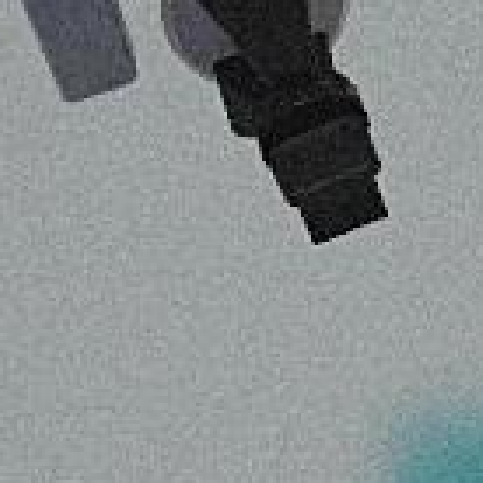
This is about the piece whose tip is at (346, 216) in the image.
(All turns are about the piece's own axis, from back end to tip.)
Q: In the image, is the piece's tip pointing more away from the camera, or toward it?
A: toward

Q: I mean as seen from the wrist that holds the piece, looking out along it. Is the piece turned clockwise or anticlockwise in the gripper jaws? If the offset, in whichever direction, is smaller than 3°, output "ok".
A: clockwise
